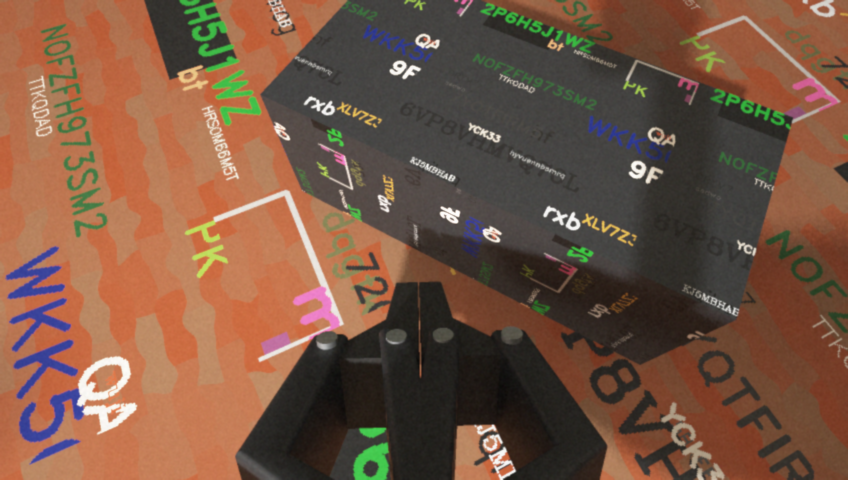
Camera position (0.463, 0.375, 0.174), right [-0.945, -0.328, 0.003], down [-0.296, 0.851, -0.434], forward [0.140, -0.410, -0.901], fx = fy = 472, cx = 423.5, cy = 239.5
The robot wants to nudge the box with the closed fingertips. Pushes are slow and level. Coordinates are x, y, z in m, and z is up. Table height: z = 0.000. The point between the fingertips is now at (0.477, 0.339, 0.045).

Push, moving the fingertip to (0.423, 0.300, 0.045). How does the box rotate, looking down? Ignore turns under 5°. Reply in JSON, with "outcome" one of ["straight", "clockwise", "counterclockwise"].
{"outcome": "counterclockwise"}

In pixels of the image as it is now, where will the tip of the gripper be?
(632, 252)

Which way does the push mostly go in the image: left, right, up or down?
right

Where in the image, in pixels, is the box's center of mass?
(508, 159)

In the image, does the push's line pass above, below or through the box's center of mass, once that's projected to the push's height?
Below it
